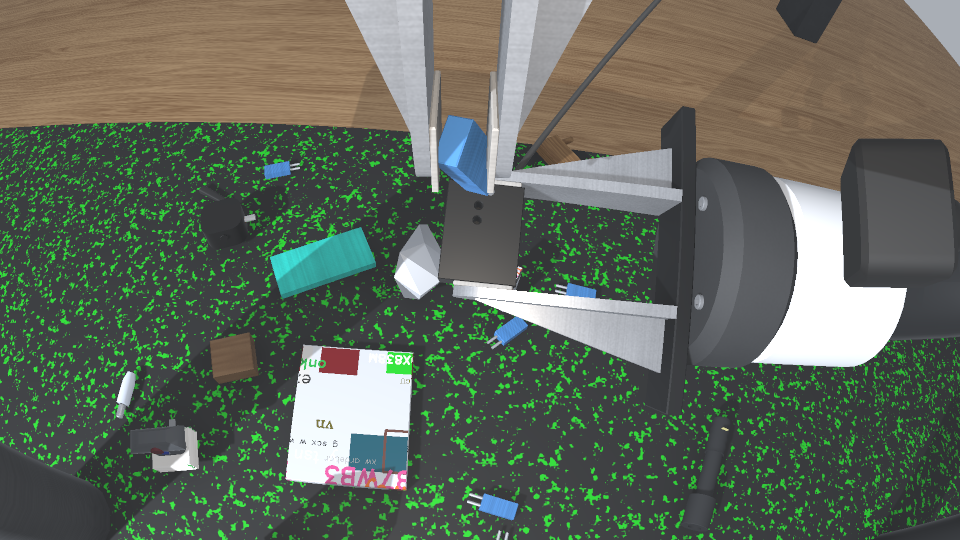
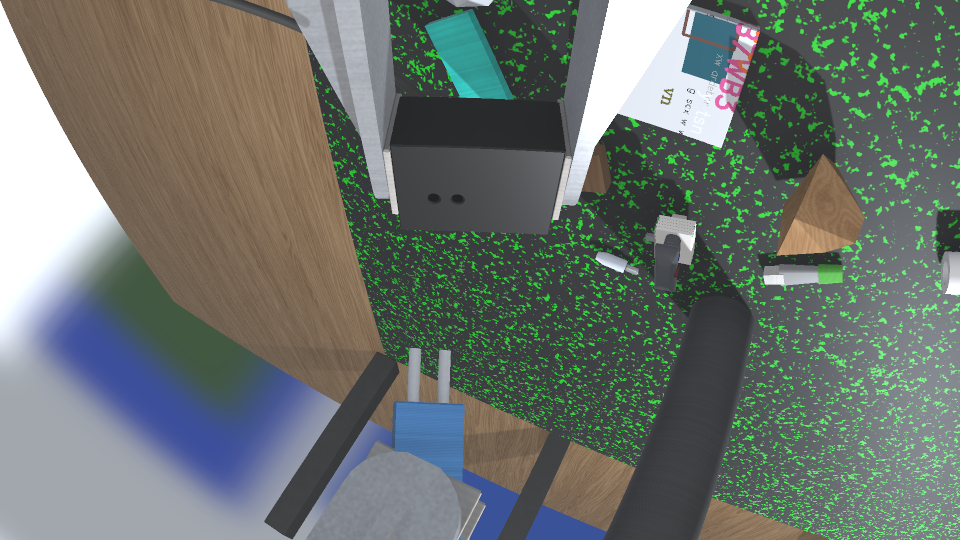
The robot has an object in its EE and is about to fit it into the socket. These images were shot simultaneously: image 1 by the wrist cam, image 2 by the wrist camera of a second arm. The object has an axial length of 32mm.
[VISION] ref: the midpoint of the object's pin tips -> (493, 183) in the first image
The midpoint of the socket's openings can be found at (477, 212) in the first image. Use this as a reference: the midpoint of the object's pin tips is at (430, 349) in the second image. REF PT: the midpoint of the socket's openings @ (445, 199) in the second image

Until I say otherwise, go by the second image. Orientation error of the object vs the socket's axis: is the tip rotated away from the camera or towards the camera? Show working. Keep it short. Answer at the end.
If it were straight, the object would be seen about 64° from end-on
It's seen about 84° from end-on
Its rear end leans 84 - 64 = 20° away from the camera, so its tip points towards the camera
Final answer: Towards

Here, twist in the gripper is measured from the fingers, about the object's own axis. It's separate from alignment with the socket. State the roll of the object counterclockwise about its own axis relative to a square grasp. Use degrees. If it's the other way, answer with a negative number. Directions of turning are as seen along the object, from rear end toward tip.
-18

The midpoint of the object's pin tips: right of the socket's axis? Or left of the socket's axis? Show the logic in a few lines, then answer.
Tip at (430, 349), socket at (445, 199)
Gap along the axis ≈ 36.9 mm
Pushed straight in, it lands at (443, 189)
Its miss has a component of 2.8 px left
Scale that way ≈ 4.73 px/mm
Offset = 2.8 / 4.73 = 0.6 mm
Final answer: Left

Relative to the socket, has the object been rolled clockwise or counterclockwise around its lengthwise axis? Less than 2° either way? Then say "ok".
Clockwise

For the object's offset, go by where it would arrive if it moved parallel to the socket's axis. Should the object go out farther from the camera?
Yes

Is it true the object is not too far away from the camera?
Yes
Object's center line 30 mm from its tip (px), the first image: (455, 143)
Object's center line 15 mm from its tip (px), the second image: (426, 438)
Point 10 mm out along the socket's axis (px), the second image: (442, 235)
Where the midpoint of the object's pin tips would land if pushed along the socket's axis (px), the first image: (486, 212)
